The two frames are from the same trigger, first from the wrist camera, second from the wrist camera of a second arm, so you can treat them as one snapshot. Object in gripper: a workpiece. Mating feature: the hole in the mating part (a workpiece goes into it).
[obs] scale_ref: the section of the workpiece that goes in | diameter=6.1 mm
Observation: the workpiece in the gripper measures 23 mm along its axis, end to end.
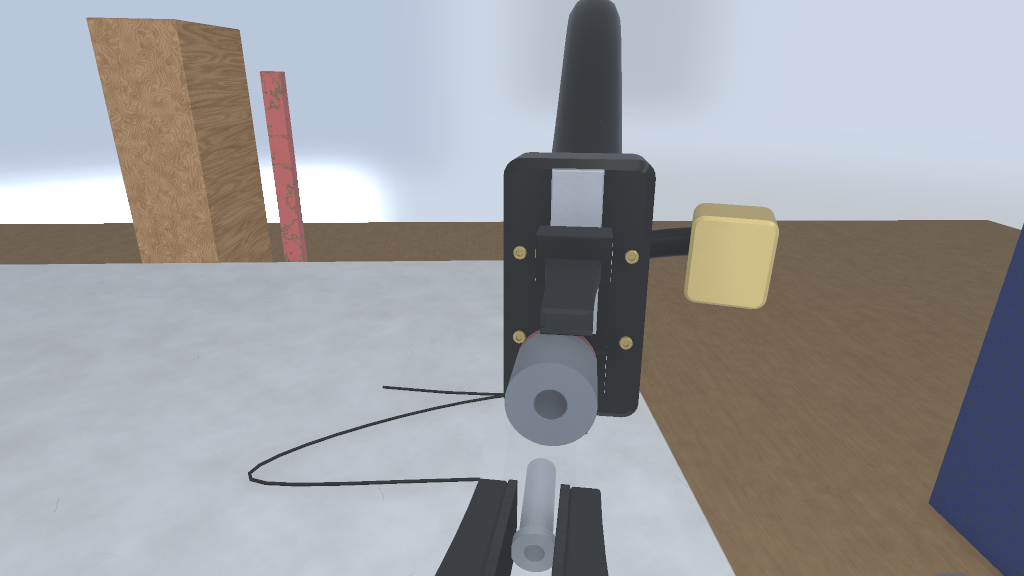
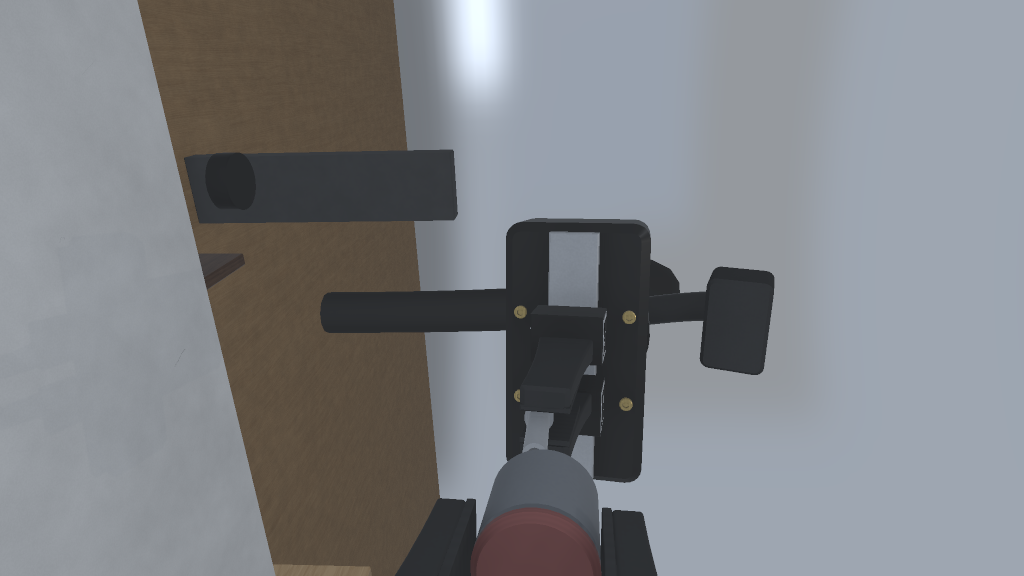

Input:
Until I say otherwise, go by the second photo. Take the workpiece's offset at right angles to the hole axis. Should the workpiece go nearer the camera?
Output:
Yes
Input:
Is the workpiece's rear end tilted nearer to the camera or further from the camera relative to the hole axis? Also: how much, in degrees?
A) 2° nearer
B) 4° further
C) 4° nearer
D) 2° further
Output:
A
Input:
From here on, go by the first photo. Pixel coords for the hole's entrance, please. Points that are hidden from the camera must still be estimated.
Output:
(550, 405)
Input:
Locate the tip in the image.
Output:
(541, 470)
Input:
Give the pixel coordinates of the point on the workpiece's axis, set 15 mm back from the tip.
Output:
(537, 520)
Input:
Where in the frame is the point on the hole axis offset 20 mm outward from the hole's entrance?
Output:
(543, 452)
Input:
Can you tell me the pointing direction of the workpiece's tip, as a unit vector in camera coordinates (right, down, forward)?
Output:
[0.10, -0.32, 0.94]
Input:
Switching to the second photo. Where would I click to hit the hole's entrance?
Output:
(544, 499)
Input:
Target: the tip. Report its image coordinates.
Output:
(534, 454)
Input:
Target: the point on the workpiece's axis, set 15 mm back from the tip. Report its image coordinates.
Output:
(537, 427)
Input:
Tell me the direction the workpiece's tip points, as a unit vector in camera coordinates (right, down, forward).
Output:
[-0.09, 0.21, -0.97]
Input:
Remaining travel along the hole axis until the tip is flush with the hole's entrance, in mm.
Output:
20.9 mm
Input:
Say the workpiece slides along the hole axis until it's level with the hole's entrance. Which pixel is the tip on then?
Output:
(526, 499)
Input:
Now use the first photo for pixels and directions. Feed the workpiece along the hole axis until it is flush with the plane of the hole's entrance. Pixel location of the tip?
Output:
(549, 419)
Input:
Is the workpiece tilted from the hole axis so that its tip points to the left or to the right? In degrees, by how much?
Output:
Left, 2°
